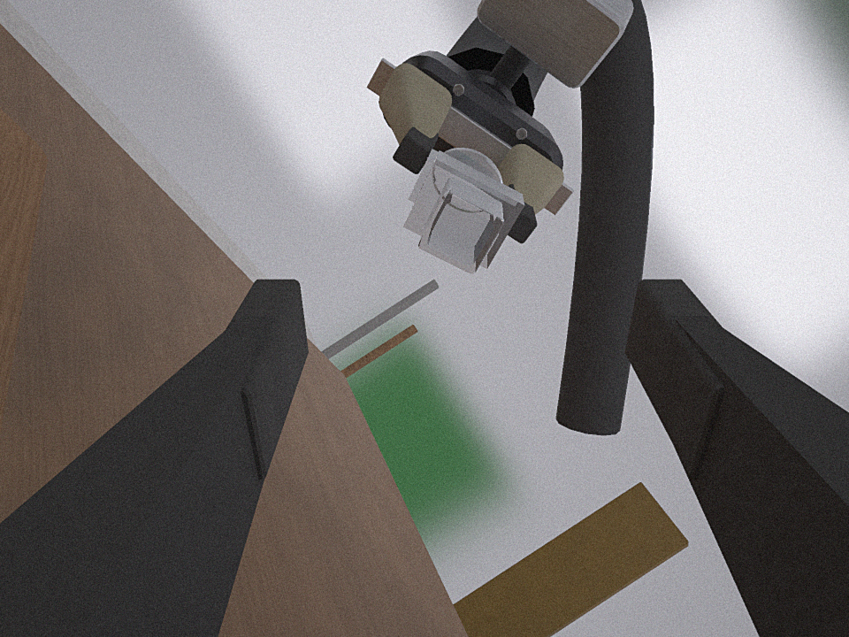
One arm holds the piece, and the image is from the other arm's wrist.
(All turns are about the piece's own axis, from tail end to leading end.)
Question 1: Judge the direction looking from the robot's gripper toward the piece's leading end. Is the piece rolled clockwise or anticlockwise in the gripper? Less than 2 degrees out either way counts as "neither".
Clockwise
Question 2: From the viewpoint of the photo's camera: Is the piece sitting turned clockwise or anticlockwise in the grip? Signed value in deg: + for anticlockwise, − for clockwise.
6
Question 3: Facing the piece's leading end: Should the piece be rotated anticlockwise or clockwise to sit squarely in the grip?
Clockwise
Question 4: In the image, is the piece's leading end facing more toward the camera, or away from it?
Toward
